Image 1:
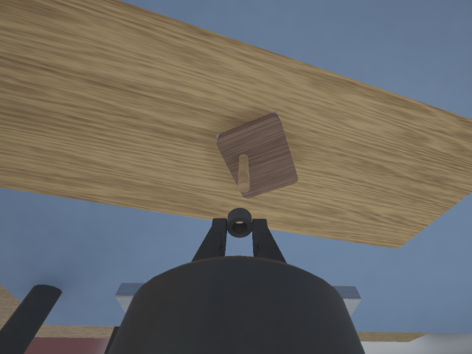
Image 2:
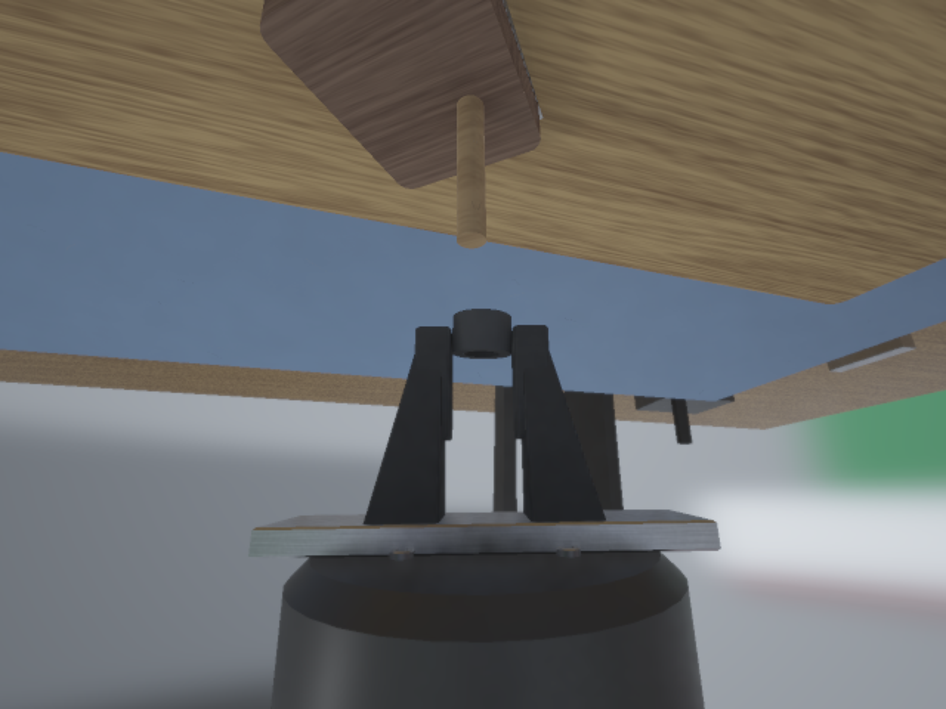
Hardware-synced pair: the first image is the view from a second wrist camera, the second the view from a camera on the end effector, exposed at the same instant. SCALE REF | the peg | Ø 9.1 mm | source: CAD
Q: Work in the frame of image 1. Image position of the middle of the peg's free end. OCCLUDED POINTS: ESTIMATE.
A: x=243, y=187

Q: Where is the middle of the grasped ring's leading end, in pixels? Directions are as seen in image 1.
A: x=239, y=217

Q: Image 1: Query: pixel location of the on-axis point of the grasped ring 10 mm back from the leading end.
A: x=239, y=227

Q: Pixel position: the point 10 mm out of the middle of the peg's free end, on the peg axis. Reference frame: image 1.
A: x=243, y=195

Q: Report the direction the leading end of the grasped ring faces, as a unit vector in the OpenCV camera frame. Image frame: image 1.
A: [-0.02, -0.45, 0.89]

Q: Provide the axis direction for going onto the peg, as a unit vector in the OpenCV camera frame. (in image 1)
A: [0.01, -0.53, 0.85]

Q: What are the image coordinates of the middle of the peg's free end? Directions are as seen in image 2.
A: x=471, y=240

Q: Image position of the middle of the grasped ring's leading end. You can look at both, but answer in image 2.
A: x=482, y=316

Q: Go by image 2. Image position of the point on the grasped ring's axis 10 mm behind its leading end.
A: x=481, y=352

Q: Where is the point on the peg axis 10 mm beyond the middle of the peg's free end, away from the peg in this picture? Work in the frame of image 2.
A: x=471, y=270

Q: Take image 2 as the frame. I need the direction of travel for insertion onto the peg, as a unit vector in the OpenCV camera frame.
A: [-0.02, -0.97, 0.26]

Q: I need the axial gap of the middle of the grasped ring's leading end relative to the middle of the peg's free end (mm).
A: 26.7 mm

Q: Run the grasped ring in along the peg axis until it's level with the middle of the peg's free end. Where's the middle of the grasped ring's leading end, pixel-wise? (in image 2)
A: x=480, y=230

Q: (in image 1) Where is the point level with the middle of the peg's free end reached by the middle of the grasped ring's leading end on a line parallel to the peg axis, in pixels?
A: x=239, y=193

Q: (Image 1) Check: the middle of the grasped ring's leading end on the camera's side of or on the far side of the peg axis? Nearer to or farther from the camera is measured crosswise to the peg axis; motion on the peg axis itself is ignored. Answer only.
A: far side

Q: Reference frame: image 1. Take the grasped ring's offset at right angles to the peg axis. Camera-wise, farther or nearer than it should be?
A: Farther

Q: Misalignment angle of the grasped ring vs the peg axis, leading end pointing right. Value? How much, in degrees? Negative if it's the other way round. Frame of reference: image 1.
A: -2

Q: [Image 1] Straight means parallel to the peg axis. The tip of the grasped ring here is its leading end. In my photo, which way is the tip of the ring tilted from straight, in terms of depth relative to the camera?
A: Away from the camera

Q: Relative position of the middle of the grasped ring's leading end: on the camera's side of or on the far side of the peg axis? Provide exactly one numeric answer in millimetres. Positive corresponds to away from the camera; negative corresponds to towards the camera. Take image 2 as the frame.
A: -5.5

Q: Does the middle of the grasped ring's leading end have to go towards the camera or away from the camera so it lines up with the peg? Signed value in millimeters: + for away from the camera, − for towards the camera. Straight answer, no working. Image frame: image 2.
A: 5.5
